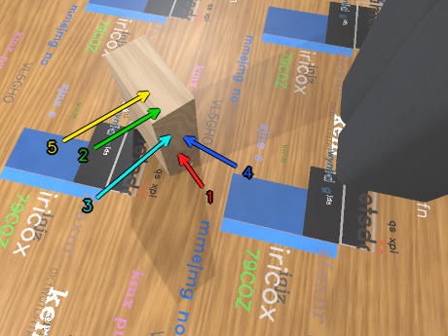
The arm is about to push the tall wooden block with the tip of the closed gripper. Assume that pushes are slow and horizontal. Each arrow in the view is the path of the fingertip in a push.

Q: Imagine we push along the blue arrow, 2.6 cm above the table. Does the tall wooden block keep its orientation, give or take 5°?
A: Yes.
